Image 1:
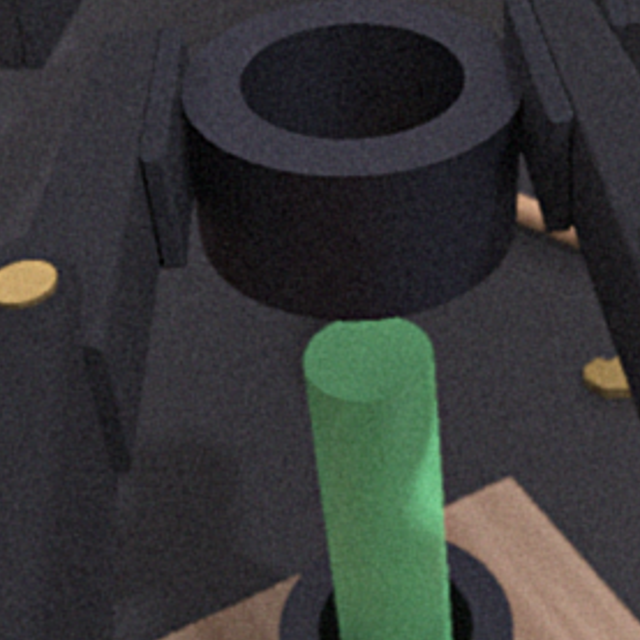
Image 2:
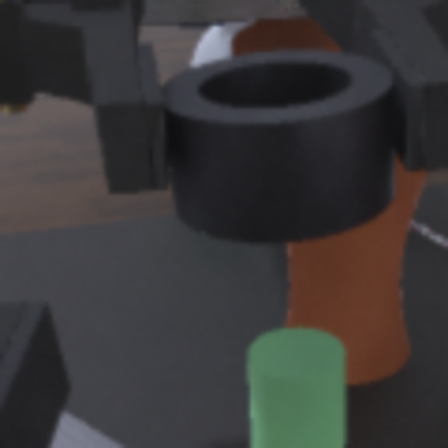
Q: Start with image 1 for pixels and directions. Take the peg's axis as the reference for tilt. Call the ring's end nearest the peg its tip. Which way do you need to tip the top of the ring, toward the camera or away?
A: away

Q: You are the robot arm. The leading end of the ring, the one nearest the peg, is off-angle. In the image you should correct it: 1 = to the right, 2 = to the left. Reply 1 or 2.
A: 1

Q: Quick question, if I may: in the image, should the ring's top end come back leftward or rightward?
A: It should come back 2.8° leftward.

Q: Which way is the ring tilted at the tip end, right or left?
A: Left

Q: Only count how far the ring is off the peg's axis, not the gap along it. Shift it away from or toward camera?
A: Away
